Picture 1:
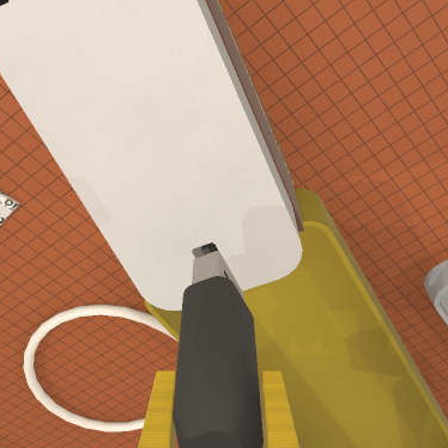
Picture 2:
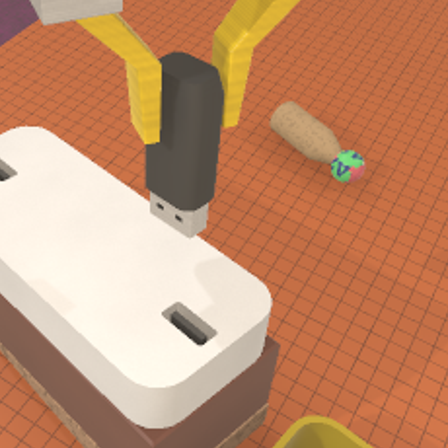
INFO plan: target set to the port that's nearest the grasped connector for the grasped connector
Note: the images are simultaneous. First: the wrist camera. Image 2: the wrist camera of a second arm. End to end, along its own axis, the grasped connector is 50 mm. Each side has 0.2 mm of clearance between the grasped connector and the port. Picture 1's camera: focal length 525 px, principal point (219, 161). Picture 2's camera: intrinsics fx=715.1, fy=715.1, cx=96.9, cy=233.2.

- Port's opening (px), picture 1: (212, 265)
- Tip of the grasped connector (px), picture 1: (218, 277)
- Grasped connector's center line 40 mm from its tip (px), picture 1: (218, 412)
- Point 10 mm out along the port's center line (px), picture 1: (212, 286)
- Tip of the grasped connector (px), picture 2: (177, 219)
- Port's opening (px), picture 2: (188, 323)
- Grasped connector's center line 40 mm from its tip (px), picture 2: (184, 101)
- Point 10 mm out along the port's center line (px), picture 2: (190, 300)
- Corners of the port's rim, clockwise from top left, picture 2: (159, 313), (178, 300), (219, 333), (200, 347)
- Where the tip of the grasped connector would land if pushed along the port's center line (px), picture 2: (174, 281)
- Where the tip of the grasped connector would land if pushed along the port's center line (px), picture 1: (218, 221)
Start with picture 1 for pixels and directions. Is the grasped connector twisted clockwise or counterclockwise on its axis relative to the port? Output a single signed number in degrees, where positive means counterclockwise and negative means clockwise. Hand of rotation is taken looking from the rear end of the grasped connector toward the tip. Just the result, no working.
+2.1
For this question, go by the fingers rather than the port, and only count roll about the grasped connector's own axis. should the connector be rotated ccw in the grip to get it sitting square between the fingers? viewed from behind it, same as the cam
no
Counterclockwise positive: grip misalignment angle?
+25.0°
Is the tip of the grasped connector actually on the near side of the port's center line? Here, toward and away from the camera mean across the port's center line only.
Yes
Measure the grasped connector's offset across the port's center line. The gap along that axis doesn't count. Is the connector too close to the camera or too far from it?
Too close
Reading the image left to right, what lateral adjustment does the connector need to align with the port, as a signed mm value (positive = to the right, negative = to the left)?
-1.8 mm
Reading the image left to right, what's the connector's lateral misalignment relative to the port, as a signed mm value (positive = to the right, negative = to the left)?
+1.8 mm
